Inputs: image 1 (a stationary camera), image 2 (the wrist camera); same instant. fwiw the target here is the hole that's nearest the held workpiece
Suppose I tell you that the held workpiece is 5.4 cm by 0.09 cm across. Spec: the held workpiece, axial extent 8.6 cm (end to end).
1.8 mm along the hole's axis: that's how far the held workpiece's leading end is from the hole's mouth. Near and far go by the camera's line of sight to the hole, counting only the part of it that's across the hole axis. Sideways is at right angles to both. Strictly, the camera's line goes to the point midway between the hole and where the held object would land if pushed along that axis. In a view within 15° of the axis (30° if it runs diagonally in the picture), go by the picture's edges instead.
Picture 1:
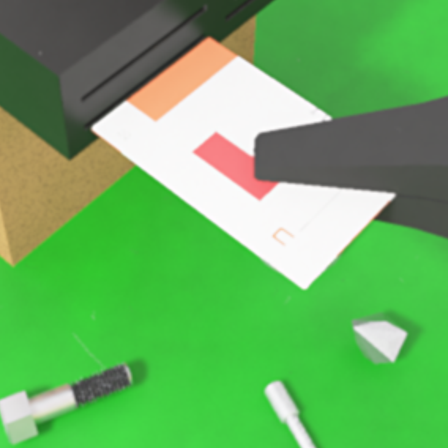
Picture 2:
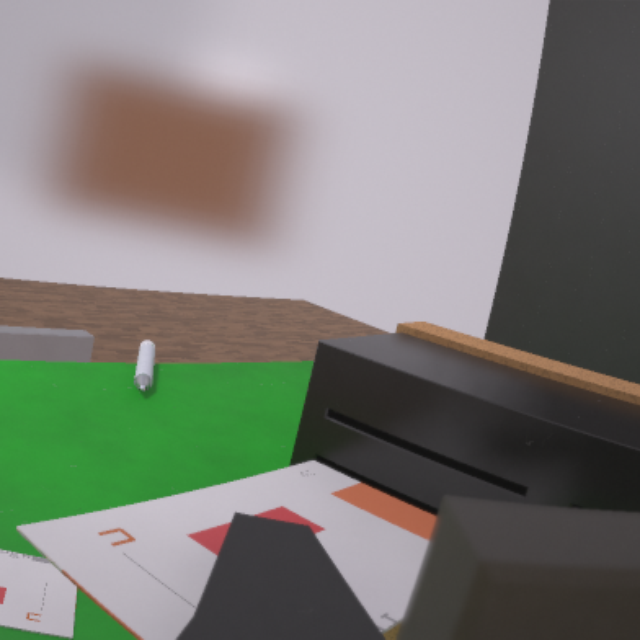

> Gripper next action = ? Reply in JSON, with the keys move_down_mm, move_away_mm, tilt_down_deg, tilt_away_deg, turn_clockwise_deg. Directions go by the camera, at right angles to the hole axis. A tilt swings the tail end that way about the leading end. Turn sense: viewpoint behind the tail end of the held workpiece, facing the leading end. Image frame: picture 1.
{"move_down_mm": 0.2, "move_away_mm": -0.2, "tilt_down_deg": 0, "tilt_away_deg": 0, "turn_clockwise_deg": 0}
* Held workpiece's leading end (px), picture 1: (152, 81)
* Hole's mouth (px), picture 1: (148, 79)
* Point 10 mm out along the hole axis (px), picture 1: (170, 94)
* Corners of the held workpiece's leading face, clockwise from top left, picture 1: (94, 125), (205, 39), (205, 41), (94, 127)
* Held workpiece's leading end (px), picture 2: (402, 502)
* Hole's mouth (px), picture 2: (405, 500)
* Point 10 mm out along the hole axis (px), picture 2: (383, 510)
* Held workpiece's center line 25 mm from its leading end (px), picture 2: (343, 529)
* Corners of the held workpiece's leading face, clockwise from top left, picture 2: (318, 461), (498, 542), (497, 545), (317, 465)
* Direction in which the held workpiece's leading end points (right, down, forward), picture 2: [0.64, 0.14, 0.75]
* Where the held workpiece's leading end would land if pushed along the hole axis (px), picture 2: (406, 501)
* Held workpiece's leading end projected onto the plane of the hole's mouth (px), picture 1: (148, 78)
